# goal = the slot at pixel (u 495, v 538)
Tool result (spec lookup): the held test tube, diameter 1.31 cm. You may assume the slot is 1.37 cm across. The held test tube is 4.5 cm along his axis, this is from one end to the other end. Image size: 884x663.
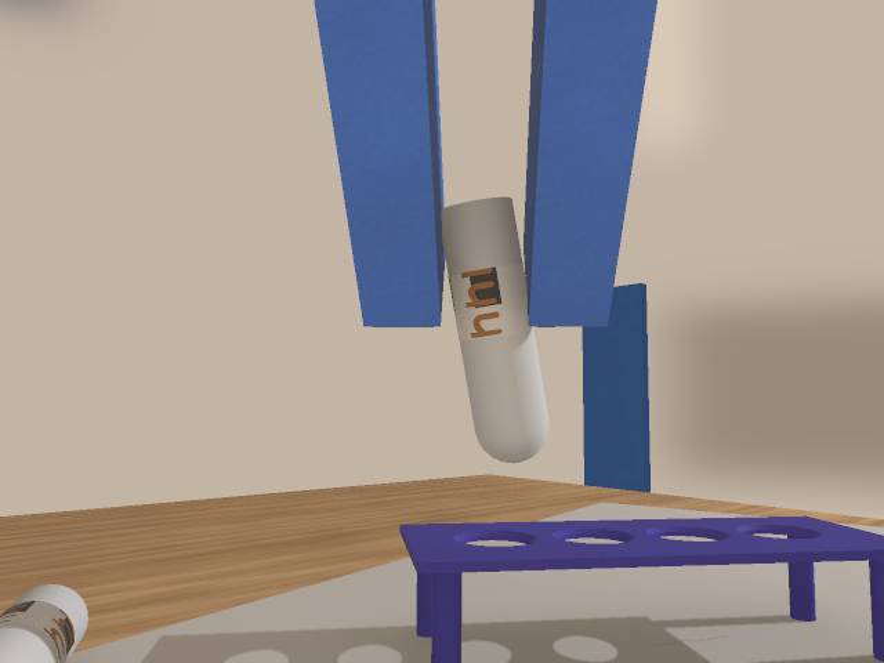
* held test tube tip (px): (517, 461)
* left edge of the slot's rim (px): (459, 537)
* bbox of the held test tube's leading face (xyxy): [510, 459, 525, 463]
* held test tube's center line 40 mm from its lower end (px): (479, 236)
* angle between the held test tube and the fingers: 41°
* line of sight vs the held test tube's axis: 77°
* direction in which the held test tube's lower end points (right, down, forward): [0.17, 0.98, 0.04]
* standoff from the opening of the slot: 15.0 mm
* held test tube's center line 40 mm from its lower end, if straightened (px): (516, 237)
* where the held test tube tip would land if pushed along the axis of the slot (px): (518, 548)
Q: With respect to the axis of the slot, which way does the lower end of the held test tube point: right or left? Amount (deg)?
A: right, 9°
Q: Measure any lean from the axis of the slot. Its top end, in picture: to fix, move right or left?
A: right
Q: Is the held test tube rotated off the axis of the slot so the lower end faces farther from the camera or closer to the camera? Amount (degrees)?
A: farther, 8°
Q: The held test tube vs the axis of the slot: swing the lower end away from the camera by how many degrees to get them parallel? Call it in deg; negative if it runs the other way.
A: -8
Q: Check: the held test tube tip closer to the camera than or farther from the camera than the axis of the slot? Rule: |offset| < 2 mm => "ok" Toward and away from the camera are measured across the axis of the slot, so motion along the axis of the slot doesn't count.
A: closer
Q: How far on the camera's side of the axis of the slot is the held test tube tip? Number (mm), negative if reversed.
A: 9.0
